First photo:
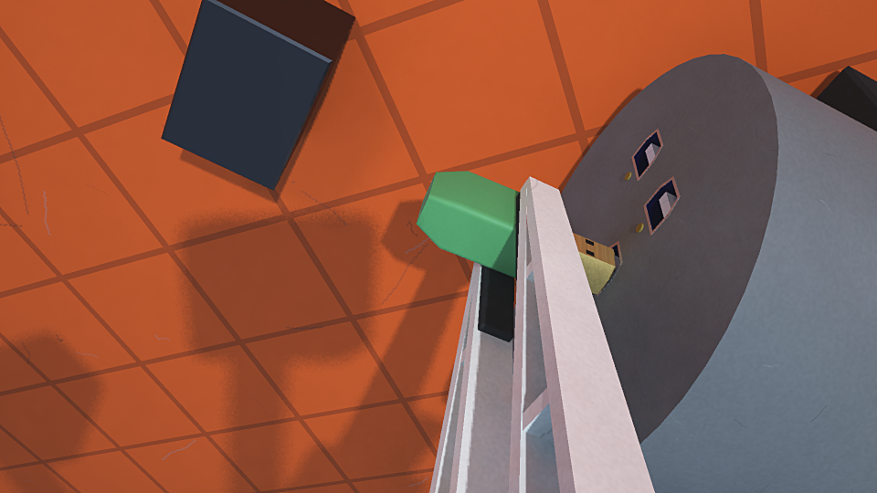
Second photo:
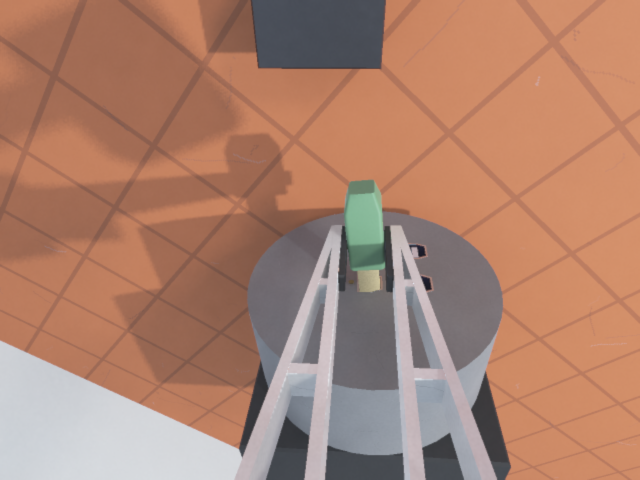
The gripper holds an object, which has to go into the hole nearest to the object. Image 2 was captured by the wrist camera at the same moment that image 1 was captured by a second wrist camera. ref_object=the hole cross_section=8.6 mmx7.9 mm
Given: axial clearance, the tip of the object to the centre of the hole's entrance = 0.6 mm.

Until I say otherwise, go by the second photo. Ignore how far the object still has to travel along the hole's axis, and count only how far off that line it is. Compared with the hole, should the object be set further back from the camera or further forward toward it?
Further back

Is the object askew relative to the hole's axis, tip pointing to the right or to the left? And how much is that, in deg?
right, 4 degrees

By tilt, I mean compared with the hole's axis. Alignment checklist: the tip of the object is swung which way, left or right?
right

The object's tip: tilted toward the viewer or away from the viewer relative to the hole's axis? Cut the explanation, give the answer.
toward
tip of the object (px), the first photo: (606, 270)
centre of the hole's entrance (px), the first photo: (607, 266)
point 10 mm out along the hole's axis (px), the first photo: (566, 247)
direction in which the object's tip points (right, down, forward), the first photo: [0.92, 0.37, 0.10]
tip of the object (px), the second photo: (369, 284)
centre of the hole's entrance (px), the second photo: (369, 282)
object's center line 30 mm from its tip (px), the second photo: (363, 214)
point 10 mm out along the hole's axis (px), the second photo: (370, 262)
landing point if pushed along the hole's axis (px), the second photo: (369, 286)
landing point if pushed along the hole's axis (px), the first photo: (608, 271)

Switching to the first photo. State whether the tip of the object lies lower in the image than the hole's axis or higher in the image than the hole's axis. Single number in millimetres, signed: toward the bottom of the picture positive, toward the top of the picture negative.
+1.0

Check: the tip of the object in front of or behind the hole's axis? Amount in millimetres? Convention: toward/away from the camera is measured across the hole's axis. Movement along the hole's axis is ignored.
in front, 1.5 mm

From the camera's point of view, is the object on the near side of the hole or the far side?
The near side.
